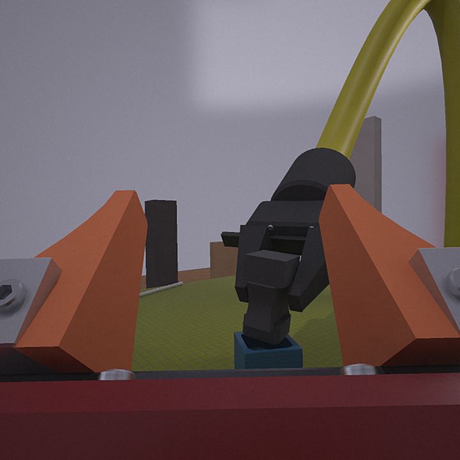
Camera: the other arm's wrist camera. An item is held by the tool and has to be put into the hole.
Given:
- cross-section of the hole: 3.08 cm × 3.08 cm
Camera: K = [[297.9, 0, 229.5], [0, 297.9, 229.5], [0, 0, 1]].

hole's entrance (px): x=265, y=339
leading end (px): x=266, y=333
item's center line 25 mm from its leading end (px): x=269, y=299
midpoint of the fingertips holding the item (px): x=267, y=299
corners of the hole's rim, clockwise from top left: x=239, y=333, x=279, y=330, x=295, y=346, x=249, y=350
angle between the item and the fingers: 57 deg
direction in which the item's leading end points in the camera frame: [-0.08, 0.99, 0.09]
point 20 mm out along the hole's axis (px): x=265, y=311
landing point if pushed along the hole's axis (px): x=266, y=337
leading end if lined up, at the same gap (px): x=265, y=335
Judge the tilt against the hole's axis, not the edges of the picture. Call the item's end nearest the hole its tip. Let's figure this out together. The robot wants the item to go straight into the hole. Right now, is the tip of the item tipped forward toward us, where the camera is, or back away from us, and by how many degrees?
Back away from us, 3 degrees.
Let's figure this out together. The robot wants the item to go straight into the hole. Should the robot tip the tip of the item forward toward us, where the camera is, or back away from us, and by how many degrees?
Forward toward us, 3 degrees.
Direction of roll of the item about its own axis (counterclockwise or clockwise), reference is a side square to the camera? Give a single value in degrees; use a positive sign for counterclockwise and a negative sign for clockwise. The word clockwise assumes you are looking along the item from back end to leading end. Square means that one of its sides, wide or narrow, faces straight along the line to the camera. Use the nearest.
-20
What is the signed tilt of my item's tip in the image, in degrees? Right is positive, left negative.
-6°
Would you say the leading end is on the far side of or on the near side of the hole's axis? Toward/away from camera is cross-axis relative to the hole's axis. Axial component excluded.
far side
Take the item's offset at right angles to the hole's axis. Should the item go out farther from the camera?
No
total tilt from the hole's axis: 7 deg
